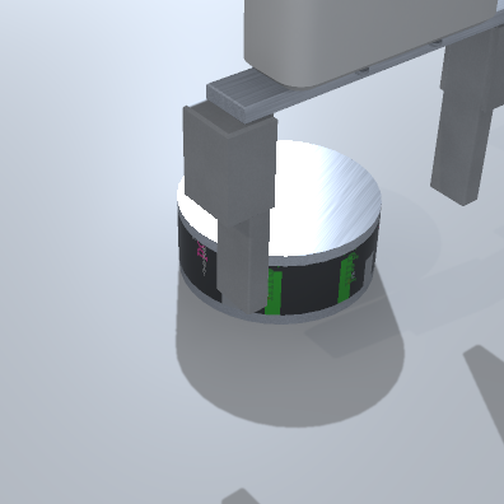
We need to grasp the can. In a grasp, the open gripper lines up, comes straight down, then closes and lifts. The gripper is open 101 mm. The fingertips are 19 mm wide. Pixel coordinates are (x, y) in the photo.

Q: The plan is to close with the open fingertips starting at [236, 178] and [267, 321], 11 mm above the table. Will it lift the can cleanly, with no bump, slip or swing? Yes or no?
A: Yes
